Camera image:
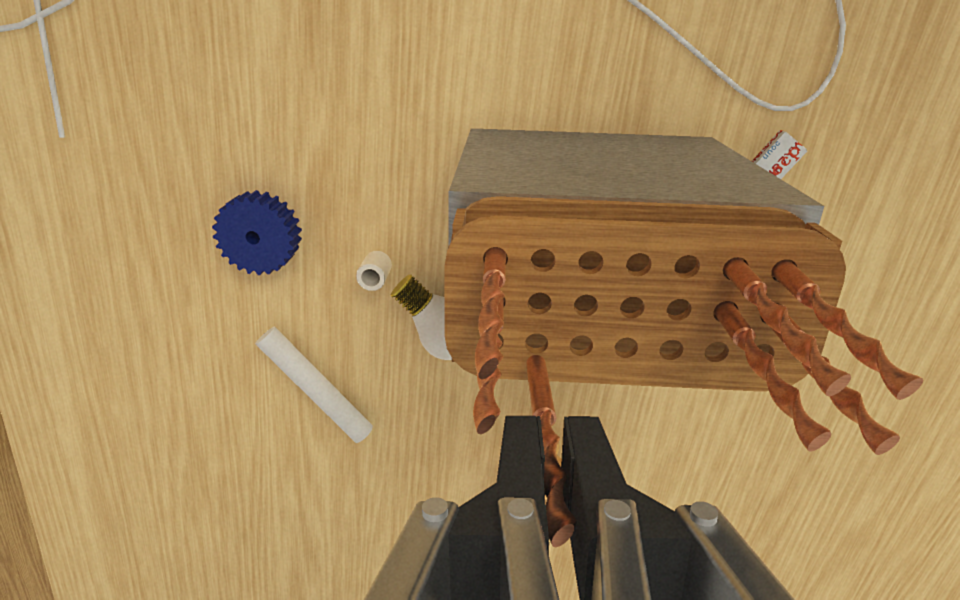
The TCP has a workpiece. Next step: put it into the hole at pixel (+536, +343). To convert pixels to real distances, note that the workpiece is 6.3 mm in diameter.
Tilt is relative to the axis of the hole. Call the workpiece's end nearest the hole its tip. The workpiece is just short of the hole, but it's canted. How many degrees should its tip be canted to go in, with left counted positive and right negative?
-2°

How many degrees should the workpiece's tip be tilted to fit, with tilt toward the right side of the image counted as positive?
2°

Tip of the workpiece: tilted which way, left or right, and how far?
2° to the left

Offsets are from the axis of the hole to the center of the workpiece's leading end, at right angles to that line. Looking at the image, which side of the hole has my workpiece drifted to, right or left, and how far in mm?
Left, 0.7 mm

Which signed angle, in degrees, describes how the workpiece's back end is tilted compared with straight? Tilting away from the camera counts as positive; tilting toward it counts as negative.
-8°

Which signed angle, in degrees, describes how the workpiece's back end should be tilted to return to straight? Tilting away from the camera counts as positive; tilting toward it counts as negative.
+8°

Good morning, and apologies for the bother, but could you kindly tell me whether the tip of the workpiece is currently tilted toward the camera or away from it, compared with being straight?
Away

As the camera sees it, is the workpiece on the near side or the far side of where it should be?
the far side
